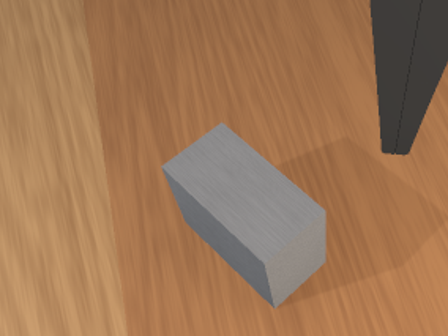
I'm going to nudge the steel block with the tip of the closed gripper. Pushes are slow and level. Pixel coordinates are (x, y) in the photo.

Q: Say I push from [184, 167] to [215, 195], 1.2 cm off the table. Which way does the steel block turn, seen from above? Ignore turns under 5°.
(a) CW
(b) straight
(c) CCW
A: b
